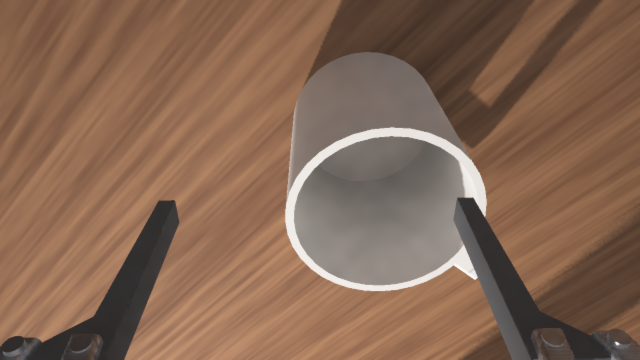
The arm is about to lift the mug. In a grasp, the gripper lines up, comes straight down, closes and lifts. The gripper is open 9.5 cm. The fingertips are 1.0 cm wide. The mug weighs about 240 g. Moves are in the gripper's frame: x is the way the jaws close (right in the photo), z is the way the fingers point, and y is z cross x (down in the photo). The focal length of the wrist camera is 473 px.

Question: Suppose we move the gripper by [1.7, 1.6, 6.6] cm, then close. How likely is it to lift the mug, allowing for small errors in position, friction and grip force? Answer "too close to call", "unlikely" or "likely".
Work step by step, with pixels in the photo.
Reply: Open fingertips: [252, 158] and [450, 156]
Their height above the table: 5.4 cm
Way in: a finger hits the mug at [484, 192].
Answer: unlikely

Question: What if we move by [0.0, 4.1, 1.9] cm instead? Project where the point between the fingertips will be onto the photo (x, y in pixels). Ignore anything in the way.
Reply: [317, 262]

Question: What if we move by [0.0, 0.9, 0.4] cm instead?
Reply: [316, 225]

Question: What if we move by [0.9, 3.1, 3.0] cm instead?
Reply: [337, 228]

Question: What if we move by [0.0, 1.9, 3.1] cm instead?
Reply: [317, 205]

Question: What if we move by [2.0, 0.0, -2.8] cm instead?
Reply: [384, 264]

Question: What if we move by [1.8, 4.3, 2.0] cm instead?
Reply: [359, 266]

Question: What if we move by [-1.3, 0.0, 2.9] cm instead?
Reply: [283, 167]

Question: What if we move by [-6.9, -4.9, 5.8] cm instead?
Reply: [137, 22]
